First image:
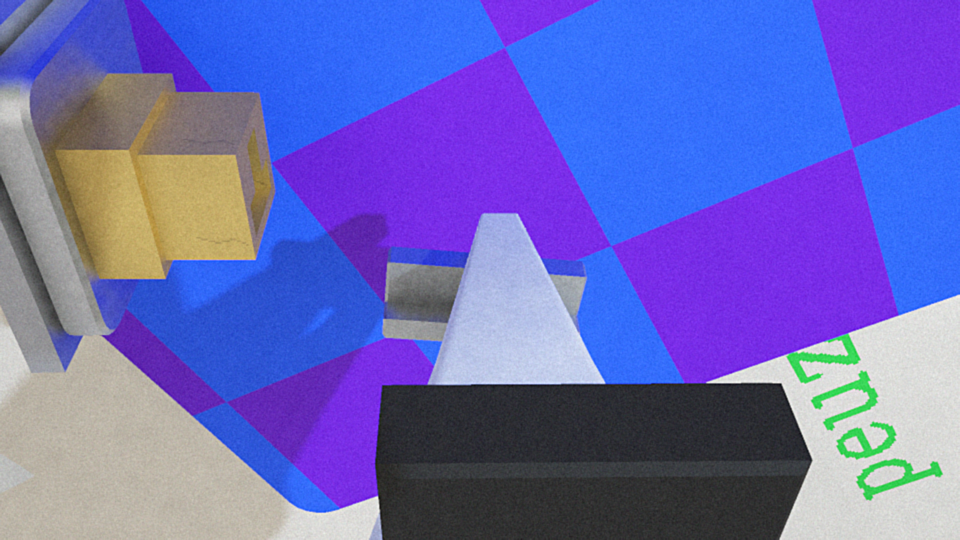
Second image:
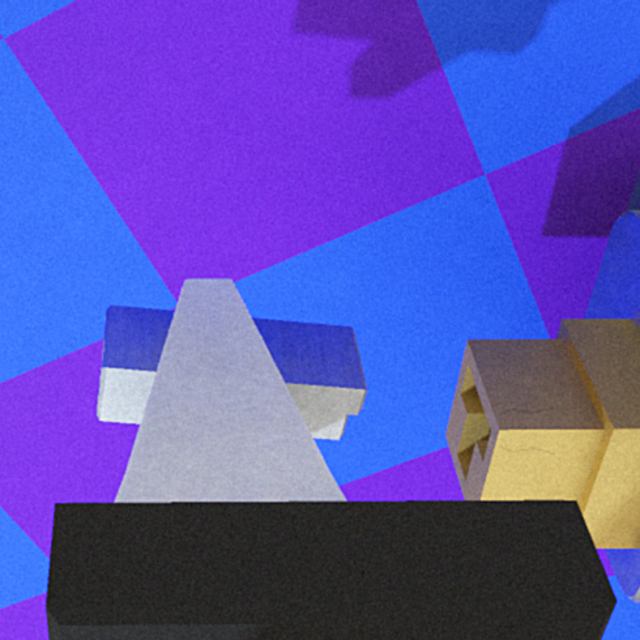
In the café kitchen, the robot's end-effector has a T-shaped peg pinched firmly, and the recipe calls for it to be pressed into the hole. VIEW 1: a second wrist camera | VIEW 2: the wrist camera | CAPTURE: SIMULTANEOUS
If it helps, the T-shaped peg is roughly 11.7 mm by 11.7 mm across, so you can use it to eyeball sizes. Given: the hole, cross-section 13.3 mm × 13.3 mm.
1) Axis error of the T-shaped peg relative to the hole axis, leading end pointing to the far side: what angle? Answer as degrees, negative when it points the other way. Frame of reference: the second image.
+4

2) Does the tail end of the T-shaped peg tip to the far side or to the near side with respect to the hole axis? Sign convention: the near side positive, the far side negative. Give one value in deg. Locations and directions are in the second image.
+4

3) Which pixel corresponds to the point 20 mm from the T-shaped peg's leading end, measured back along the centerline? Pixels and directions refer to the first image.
(514, 293)

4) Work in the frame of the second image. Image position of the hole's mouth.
(470, 432)

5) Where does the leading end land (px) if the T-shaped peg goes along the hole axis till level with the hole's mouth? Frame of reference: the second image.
(506, 393)

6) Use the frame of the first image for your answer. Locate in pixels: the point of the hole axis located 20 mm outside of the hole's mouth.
(391, 175)

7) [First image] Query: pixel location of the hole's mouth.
(257, 175)

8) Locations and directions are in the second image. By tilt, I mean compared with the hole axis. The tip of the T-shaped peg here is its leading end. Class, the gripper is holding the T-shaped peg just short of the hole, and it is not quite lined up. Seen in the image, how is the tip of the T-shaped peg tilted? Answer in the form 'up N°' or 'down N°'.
down 5°

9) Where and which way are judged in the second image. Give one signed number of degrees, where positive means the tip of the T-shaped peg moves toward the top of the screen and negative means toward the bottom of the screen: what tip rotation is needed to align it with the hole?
5

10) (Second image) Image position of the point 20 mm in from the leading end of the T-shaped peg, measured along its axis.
(186, 380)

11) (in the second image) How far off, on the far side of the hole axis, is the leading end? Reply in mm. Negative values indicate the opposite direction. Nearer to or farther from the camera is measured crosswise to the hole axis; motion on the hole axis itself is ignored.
-15.8

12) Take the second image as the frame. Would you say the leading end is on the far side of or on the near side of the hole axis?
near side

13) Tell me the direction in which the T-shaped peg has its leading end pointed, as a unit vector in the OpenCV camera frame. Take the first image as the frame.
[-0.99, -0.08, -0.10]

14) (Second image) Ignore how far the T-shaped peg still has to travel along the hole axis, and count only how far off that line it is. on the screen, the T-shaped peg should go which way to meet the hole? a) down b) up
a

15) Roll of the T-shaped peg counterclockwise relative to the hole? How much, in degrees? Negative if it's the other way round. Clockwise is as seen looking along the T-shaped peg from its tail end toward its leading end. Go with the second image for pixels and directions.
0

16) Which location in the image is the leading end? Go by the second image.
(351, 394)

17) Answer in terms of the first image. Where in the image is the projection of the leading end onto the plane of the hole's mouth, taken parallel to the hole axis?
(261, 284)

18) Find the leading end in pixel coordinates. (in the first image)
(386, 283)
